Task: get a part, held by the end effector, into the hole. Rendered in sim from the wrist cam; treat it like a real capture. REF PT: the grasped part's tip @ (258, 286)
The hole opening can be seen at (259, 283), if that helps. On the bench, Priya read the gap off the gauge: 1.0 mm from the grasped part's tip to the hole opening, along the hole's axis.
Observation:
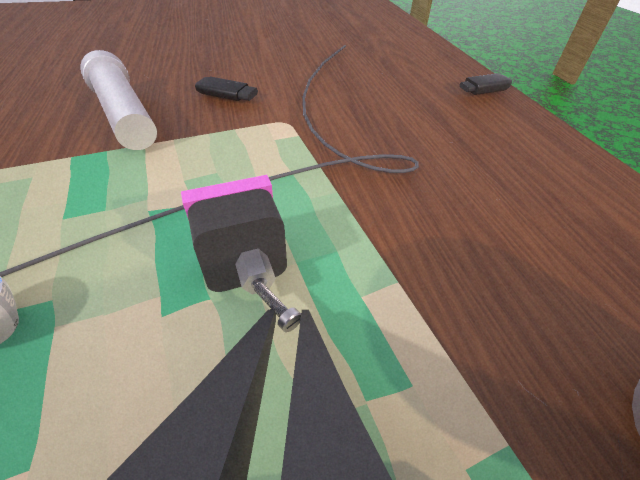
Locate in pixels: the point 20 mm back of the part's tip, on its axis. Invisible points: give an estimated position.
(287, 317)

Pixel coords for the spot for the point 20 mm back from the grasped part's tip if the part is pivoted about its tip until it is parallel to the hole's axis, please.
(270, 325)

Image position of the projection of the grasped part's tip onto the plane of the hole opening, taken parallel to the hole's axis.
(257, 284)

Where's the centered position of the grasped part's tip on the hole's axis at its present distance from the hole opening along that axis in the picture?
(259, 285)

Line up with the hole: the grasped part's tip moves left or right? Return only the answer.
Right

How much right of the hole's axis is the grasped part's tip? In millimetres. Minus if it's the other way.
-0.8

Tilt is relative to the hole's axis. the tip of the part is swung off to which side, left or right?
left
